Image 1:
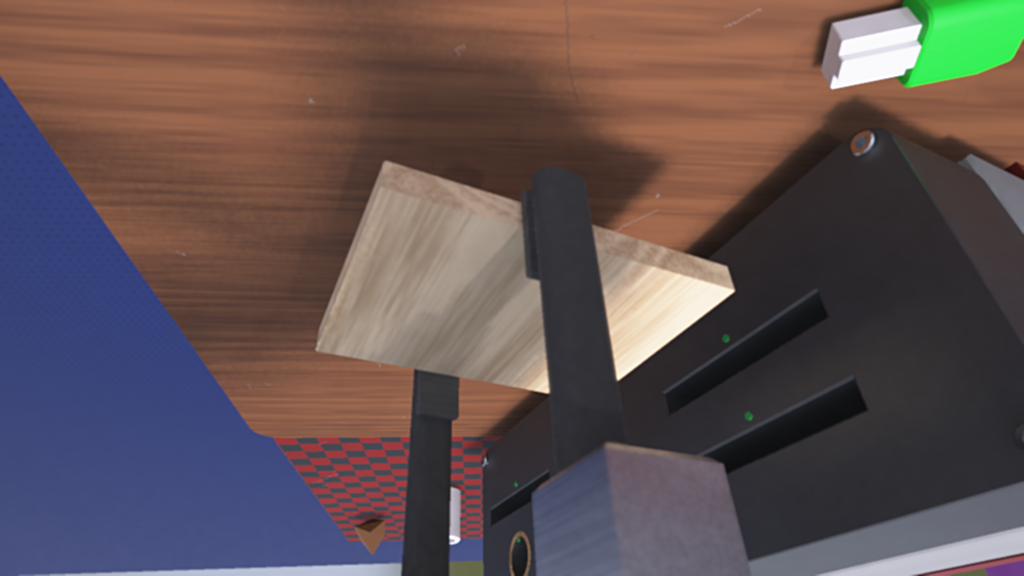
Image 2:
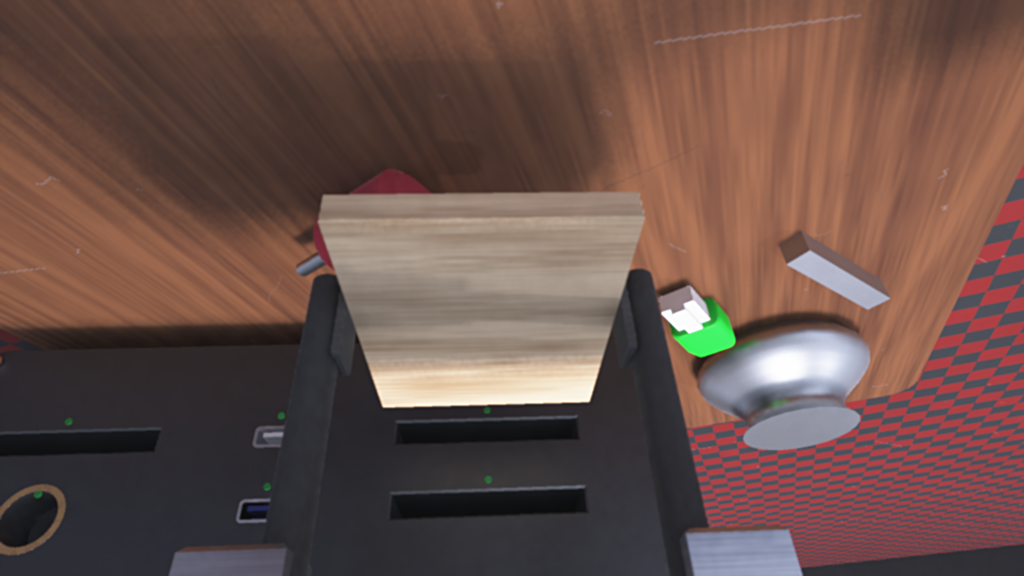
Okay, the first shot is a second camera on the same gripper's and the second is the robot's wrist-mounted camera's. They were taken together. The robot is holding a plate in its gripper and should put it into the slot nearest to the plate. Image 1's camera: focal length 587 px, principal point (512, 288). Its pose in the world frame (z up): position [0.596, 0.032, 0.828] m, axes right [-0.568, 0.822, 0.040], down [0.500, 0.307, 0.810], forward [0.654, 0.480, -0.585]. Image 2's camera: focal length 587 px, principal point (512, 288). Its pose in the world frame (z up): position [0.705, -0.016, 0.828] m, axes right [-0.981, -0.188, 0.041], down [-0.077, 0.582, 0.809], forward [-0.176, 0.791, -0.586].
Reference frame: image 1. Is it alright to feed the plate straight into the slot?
Yes. It's lined up and straight, so push it straight in.
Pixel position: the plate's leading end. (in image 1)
(651, 342)
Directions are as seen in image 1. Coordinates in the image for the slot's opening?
(732, 360)
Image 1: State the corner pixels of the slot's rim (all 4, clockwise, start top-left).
(663, 393), (815, 291), (826, 316), (667, 415)
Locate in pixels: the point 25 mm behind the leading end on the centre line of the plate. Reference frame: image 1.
(564, 322)
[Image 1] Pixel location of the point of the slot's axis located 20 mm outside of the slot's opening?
(673, 346)
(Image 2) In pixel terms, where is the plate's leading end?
(486, 394)
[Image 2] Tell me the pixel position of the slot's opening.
(487, 430)
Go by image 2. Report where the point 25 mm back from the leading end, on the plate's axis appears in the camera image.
(485, 349)
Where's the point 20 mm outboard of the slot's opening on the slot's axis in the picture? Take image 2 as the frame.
(487, 403)
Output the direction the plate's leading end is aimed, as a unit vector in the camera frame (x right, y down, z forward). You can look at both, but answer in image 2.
[-0.03, 0.59, 0.81]
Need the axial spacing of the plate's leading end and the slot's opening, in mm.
27.0
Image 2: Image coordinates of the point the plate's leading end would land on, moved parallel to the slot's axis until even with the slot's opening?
(487, 430)
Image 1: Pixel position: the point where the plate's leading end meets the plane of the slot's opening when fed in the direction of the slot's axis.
(733, 361)
